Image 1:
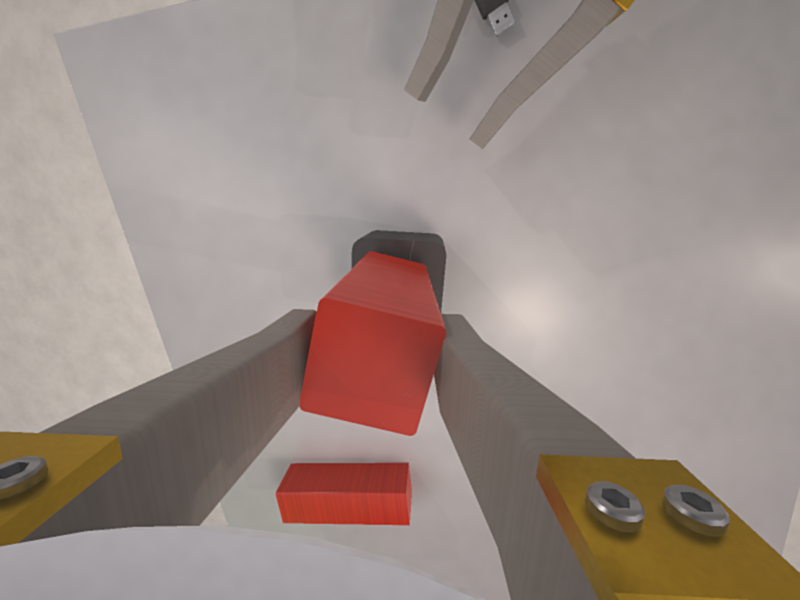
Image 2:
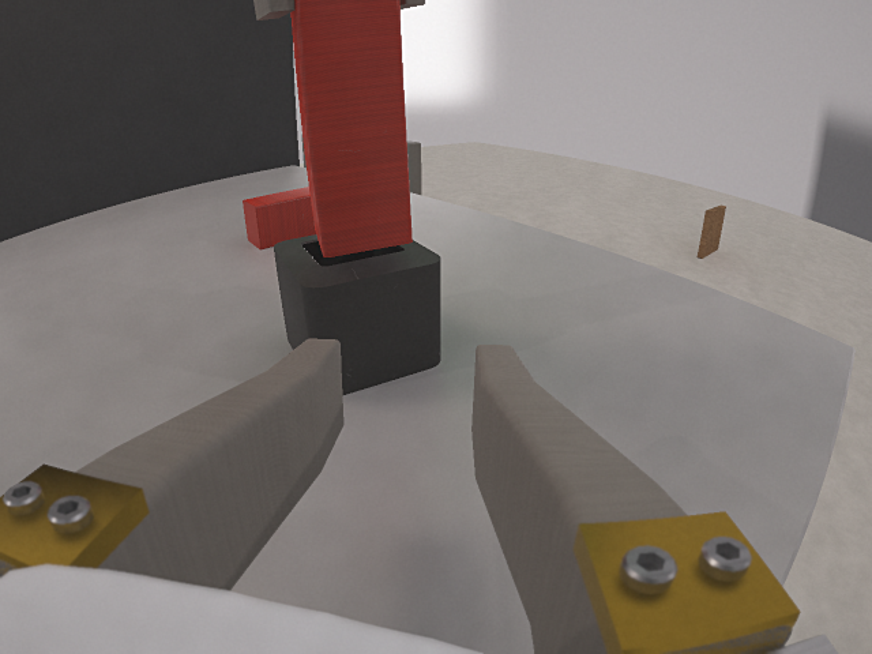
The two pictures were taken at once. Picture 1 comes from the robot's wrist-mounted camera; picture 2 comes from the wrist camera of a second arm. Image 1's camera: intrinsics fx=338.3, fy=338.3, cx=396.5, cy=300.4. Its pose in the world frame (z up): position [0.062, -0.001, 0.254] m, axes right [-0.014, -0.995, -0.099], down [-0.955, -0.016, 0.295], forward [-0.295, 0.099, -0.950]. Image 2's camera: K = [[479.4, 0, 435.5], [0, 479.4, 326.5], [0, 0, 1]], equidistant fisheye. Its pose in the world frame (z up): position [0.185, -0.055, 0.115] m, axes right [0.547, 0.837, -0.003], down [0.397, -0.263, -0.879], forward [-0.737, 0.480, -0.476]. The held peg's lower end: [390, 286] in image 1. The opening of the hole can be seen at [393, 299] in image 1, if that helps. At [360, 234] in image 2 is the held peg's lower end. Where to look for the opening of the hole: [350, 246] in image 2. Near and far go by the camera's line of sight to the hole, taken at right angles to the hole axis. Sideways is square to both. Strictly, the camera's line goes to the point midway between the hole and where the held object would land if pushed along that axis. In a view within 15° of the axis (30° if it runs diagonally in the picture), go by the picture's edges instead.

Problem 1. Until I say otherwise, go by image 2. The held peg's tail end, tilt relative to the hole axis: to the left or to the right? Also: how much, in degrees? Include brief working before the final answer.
Tip at [360, 234]
50 mm back along its center line: [349, 115]
If it were straight, that would be at [354, 114]
The difference has a component of 5.5 px to the left
At about 2.6 px/mm, that's 5.5 / 2.6 = 2.1 mm
Its tail end leans asin(2.1 / 50) = 2° that way, so its tip points to the right
Answer: Left, 2°
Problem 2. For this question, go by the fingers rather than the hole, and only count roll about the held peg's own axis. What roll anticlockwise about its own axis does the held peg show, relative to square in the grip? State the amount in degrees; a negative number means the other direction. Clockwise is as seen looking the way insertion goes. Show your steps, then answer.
Across its tip, its midline runs from [318, 242] to [401, 227]
Square in the fingers, that would run from [320, 245] to [398, 225]
So it's rolled about 12° clockwise
Answer: -12
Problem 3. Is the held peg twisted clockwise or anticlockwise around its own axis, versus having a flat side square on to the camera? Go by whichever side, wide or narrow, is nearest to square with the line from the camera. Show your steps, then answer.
Across its tip, its midline runs from [318, 242] to [401, 227]
Square to the camera, that would run from [318, 239] to [403, 230]
So it's rolled about 9° anticlockwise
Answer: Anticlockwise
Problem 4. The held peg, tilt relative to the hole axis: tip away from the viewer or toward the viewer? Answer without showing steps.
Away
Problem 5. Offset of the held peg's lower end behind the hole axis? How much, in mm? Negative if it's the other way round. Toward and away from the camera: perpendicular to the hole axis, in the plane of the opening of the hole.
-9.9
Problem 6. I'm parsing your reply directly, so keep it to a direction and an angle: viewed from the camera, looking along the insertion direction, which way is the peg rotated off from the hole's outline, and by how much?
clockwise 11°
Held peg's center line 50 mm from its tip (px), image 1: [385, 308]
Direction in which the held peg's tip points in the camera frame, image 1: [0.03, -0.25, 0.97]
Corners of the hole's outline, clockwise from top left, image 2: [300, 242], [371, 229], [404, 250], [323, 266]
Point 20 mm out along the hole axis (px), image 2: [347, 202]
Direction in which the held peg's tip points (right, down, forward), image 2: [0.03, 0.84, 0.54]
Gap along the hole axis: 7.9 mm
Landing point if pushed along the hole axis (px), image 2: [362, 252]
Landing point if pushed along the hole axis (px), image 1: [392, 283]
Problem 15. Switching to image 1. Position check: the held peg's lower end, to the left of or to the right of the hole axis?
Left
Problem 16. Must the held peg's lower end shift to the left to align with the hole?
No
